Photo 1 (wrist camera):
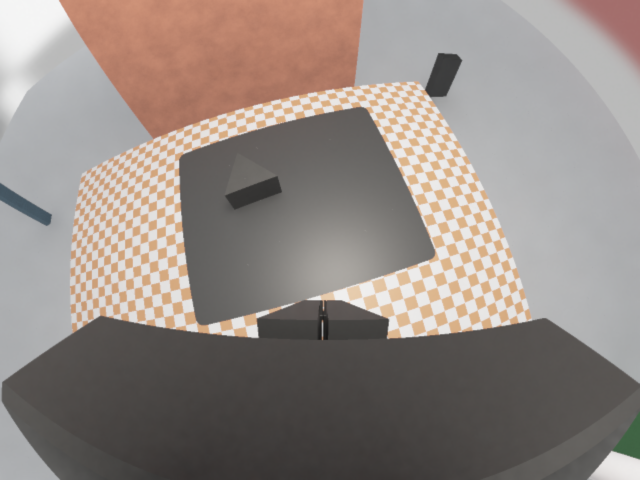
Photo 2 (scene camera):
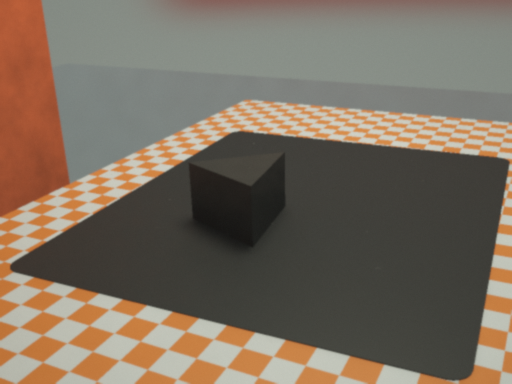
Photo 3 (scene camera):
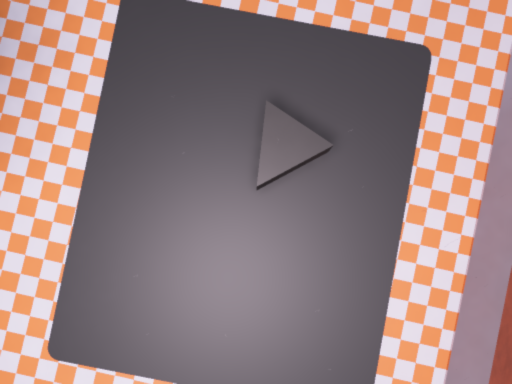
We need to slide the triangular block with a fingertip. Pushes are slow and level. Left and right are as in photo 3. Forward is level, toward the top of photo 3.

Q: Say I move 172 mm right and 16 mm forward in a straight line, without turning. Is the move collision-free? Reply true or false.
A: true
